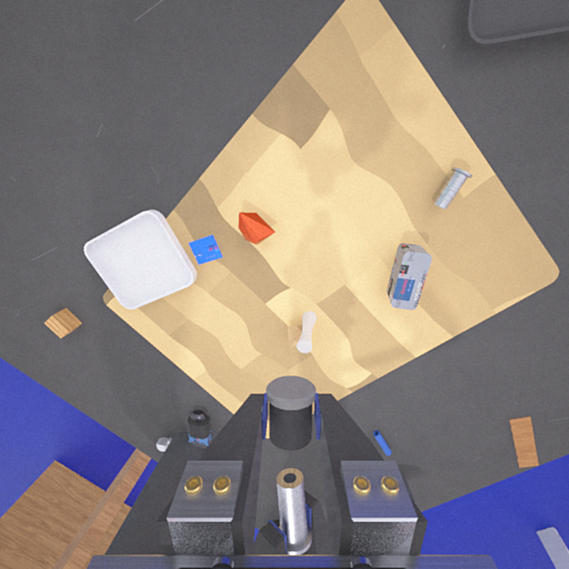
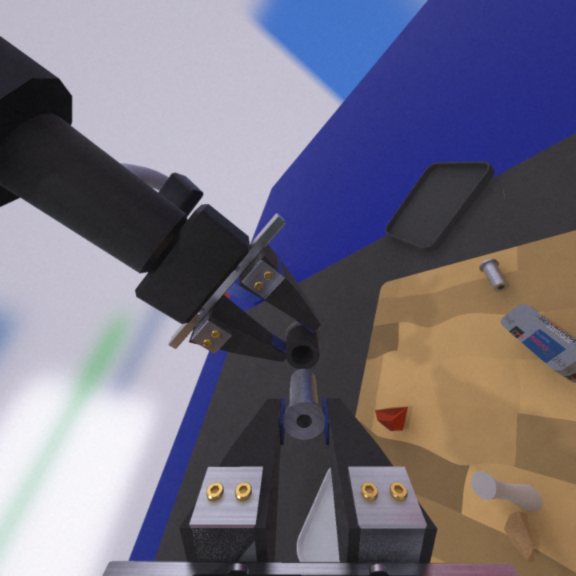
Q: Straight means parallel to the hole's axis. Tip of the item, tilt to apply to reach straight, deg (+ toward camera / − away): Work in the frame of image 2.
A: 7°

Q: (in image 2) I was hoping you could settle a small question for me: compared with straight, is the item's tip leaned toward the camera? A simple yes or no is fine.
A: No
